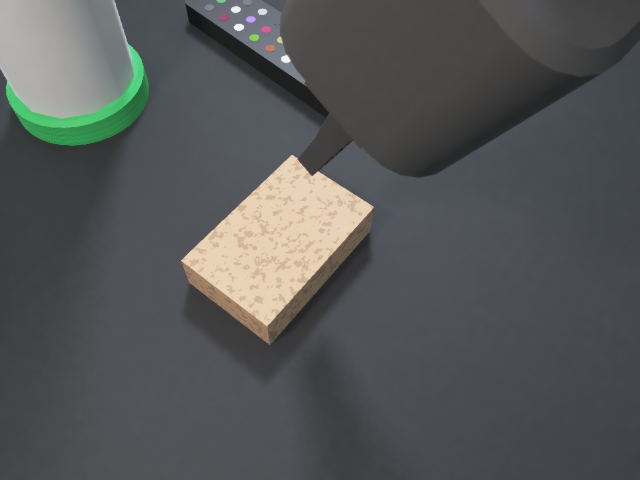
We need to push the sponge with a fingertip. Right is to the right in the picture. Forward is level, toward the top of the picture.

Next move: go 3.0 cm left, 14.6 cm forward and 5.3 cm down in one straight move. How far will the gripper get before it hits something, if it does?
All the way
